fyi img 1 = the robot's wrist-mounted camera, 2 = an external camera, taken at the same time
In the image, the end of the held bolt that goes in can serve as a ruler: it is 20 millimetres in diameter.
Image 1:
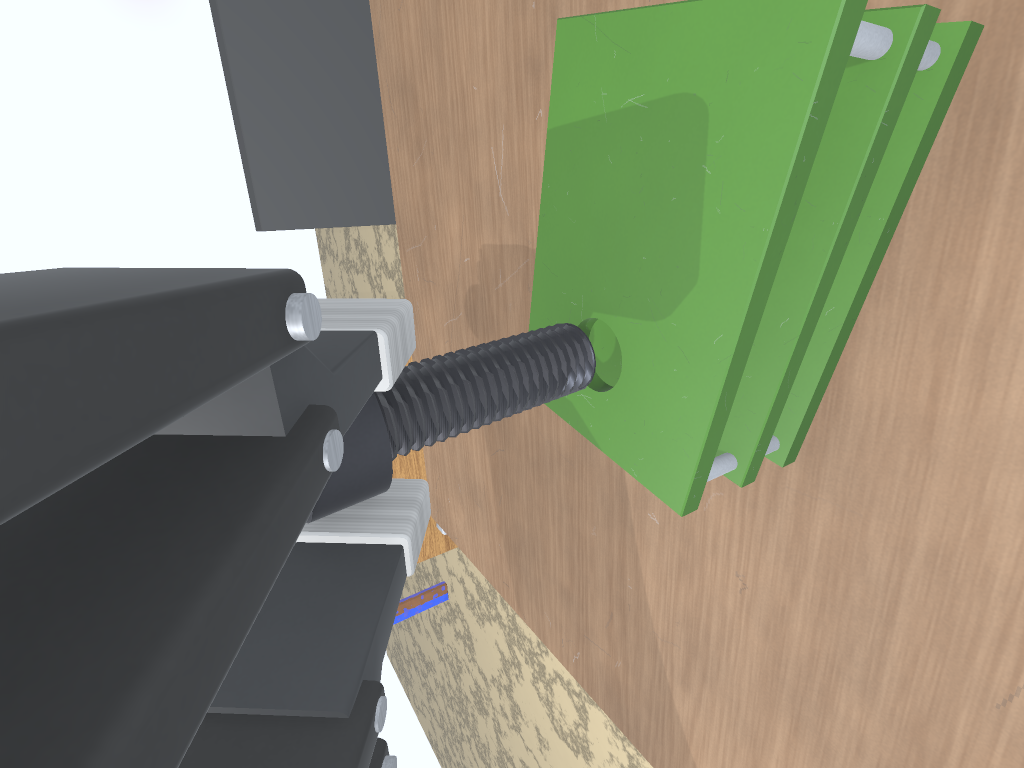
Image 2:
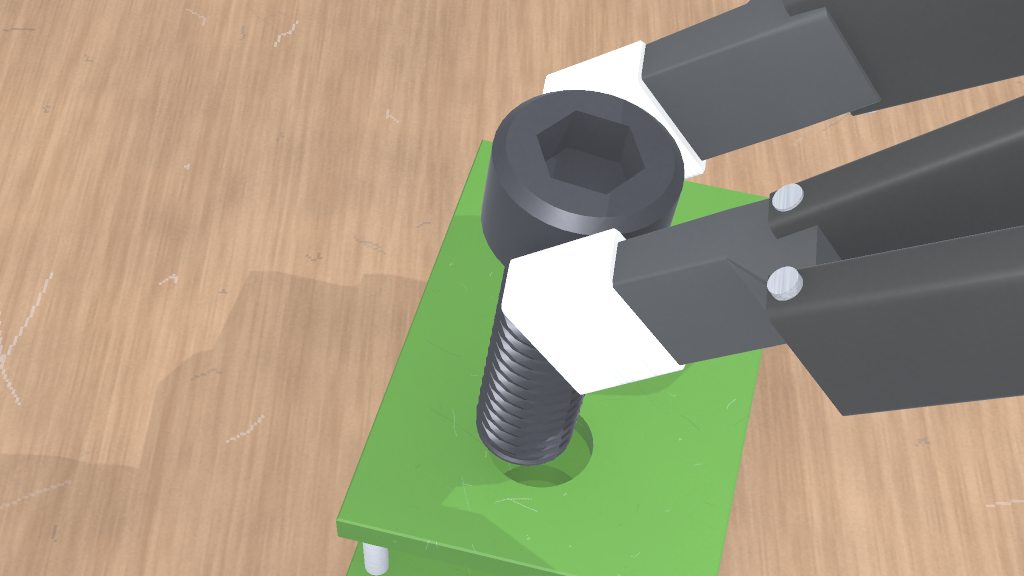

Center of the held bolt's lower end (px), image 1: [572, 356]
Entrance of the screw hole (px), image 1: [595, 355]
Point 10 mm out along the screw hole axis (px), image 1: [567, 361]
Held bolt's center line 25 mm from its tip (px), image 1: [501, 378]
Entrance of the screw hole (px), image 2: [540, 442]
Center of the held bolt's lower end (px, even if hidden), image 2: [523, 425]
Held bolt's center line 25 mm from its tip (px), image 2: [541, 353]
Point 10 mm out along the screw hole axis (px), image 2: [542, 413]
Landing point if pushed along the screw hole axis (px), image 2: [523, 441]
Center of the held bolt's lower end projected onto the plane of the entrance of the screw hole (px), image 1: [587, 352]

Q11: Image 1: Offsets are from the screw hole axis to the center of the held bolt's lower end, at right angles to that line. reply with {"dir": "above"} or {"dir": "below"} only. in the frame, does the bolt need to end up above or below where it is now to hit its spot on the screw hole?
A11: {"dir": "below"}

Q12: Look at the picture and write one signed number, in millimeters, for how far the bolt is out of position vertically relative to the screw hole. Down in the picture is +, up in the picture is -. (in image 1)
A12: -1.2 mm

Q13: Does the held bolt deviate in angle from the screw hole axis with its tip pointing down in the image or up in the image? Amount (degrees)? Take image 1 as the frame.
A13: 3.7 degrees up

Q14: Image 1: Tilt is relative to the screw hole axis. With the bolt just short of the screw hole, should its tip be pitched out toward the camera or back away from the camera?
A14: Out toward the camera

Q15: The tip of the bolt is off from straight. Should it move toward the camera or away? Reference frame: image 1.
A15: toward

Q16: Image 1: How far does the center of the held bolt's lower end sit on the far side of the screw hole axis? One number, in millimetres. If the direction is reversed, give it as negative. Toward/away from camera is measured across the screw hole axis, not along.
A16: 3.3

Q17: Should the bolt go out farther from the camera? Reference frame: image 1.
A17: No
